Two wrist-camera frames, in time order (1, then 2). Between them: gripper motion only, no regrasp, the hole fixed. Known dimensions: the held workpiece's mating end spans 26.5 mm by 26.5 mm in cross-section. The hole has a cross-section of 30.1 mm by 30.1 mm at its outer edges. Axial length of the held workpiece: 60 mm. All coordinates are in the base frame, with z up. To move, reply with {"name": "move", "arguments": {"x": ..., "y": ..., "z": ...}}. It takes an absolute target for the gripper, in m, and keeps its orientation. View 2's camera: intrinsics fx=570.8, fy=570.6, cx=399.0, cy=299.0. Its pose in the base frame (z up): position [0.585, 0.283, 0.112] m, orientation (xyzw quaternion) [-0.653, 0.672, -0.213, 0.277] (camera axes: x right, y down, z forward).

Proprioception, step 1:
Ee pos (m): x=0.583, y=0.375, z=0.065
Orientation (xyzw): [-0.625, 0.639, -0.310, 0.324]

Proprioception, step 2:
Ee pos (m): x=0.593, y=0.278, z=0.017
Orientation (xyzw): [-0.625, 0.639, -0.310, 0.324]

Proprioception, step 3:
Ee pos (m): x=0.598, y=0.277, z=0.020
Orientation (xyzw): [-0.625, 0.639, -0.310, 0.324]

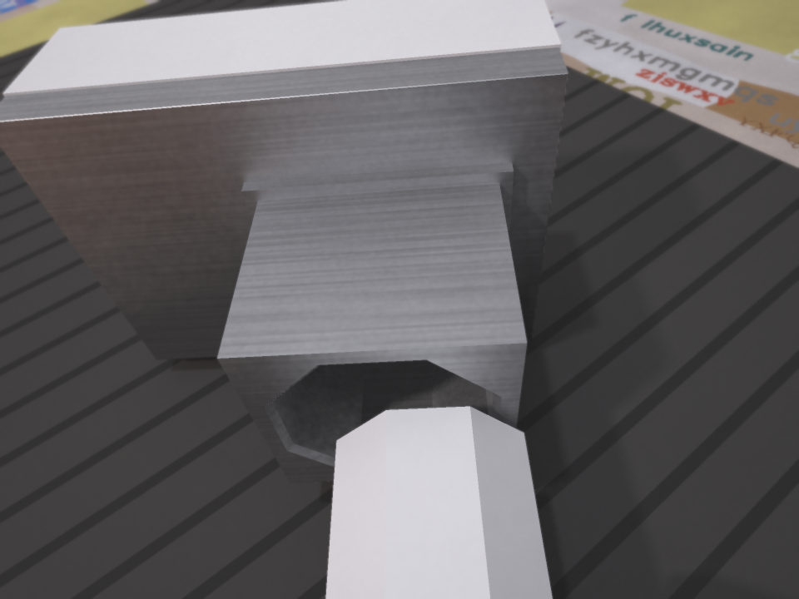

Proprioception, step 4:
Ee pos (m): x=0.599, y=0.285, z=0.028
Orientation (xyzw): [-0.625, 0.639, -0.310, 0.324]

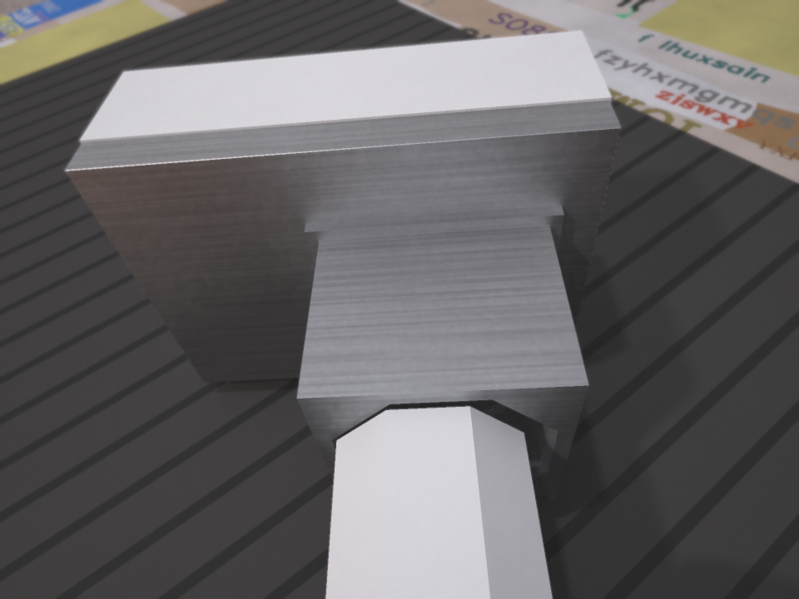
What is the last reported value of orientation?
[-0.625, 0.639, -0.310, 0.324]
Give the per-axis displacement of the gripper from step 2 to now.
x=0.006, y=0.007, z=0.011
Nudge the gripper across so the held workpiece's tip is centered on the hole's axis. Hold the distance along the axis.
{"name": "move", "arguments": {"x": 0.599, "y": 0.283, "z": 0.026}}
